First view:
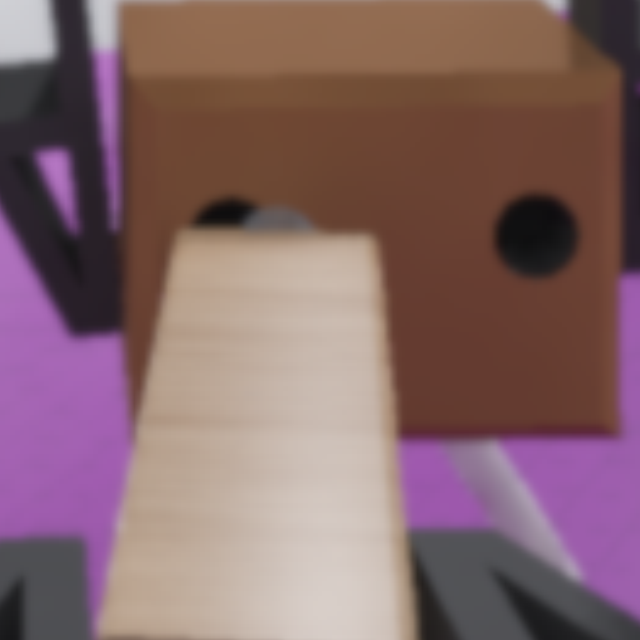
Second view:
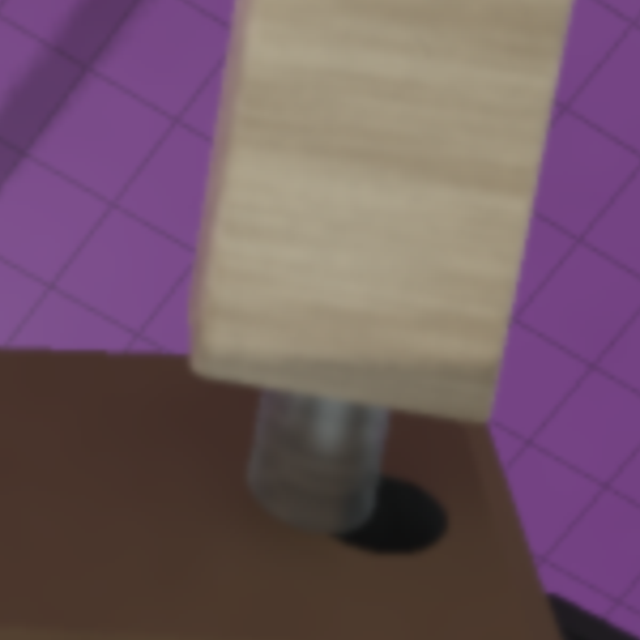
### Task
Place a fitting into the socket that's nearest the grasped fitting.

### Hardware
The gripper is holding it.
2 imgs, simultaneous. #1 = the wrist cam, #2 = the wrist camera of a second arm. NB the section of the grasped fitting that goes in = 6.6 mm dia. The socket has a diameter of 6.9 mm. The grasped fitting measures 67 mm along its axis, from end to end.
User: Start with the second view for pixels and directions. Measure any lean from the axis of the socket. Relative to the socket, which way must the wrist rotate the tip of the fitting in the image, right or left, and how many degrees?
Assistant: Right, 8 degrees

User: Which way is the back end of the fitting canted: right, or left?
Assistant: It's canted right.
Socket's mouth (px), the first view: (231, 240)
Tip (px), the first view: (278, 247)
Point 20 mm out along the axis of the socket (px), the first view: (259, 342)
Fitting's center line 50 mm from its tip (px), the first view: (263, 551)
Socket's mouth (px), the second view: (379, 512)
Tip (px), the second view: (309, 494)
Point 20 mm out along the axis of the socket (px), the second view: (388, 157)
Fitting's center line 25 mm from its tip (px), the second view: (386, 58)
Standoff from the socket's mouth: 1 mm
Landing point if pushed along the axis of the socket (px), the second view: (309, 504)
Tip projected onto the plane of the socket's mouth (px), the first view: (277, 245)

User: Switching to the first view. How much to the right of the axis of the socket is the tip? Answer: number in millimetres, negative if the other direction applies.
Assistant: +3

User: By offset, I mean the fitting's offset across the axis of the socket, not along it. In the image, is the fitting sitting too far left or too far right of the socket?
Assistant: Right

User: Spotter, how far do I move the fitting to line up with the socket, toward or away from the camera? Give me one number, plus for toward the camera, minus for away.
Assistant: +1 mm

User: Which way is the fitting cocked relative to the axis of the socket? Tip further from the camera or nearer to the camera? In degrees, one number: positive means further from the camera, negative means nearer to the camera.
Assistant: +4

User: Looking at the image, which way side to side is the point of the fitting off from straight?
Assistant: Right
